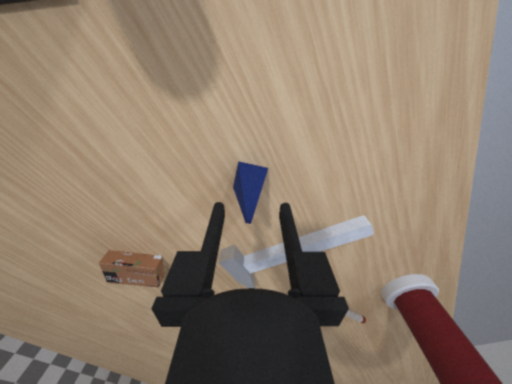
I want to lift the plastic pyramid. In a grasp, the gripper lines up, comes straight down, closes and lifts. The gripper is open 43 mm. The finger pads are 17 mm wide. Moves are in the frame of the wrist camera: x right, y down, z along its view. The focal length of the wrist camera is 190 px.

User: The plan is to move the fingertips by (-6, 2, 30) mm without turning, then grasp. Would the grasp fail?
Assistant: No.

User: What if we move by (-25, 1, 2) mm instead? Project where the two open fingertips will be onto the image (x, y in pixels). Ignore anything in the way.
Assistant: (194, 209) and (247, 210)

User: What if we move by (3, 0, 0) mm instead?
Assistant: (229, 209) and (283, 209)

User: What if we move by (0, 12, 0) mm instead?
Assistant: (225, 223) and (279, 224)

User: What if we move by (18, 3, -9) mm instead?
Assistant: (246, 214) and (303, 214)

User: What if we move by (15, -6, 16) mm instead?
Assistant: (245, 201) and (293, 201)

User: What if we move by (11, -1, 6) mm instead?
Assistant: (239, 207) and (290, 207)

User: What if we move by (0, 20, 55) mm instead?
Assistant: (233, 222) and (272, 223)
